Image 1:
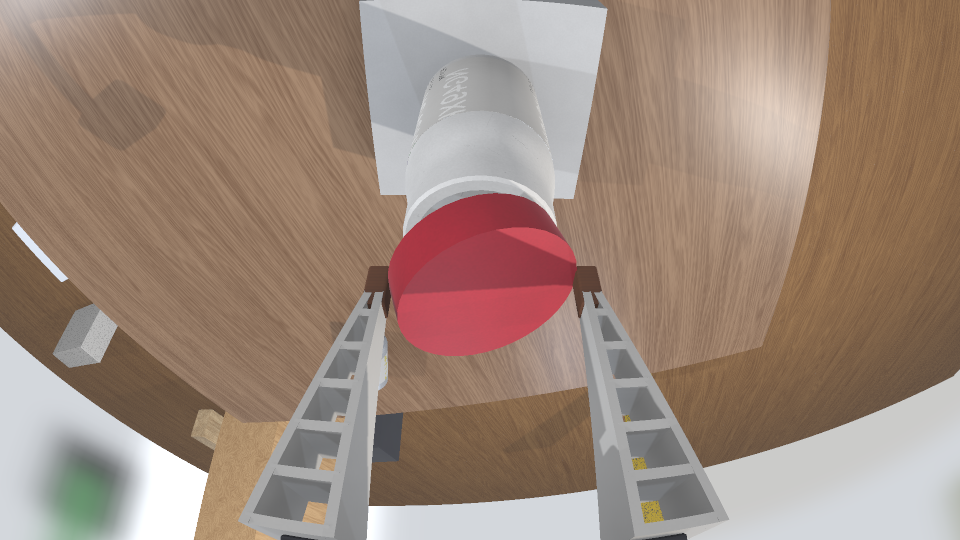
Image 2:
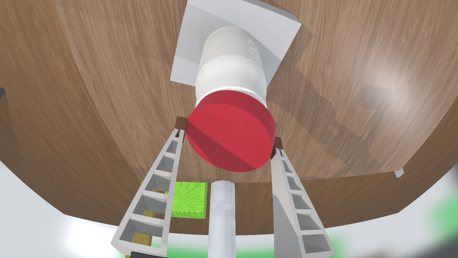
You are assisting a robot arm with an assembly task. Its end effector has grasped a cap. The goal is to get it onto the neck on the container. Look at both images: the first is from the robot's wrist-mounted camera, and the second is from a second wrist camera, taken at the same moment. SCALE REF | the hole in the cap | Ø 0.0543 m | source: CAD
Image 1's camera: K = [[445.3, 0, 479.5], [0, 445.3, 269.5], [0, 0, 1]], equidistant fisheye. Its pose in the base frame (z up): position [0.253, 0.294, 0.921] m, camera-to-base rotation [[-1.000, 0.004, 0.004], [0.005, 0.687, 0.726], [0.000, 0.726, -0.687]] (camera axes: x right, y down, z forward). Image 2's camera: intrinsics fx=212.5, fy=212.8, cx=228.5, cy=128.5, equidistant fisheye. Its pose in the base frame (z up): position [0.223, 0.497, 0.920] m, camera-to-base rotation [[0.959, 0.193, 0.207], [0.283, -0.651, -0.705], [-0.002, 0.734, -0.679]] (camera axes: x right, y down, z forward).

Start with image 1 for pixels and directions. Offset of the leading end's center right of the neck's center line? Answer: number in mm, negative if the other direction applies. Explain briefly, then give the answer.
Leading end at (475, 264), neck at (480, 241)
Gap along the axis ≈ 9.9 mm
Pushed straight on, it lands at (475, 243)
Its miss has a component of 4.6 px left
Scale that way ≈ 2.97 px/mm
Offset = 4.6 / 2.97 = 1.5 mm
So: -1.5

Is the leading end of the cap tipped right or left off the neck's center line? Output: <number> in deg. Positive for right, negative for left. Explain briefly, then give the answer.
Leading end at (475, 264)
10 mm back along its center line: (485, 287)
If it were straight, that would be at (475, 288)
The difference has a component of 10.1 px right
At about 3.25 px/mm, that's 10.1 / 3.25 = 3.1 mm
Its tail end leans asin(3.1 / 10) = 18° that way, so its leading end points left
So: -18

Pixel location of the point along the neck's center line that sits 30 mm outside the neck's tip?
(480, 312)

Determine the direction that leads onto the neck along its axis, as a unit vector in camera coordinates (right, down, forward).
[0.00, -0.73, 0.69]

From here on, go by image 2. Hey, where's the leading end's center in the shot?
(233, 126)

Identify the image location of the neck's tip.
(231, 117)

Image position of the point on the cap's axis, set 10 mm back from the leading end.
(229, 136)

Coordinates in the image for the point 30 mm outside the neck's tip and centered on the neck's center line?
(231, 151)

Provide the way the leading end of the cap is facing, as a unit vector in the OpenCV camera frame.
[0.29, -0.63, 0.72]

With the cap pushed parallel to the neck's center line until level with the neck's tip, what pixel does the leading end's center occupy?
(233, 116)

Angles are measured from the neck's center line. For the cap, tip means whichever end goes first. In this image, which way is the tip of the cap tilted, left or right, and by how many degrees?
Right, 17 degrees

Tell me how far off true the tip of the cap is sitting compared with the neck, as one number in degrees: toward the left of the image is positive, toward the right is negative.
-17°
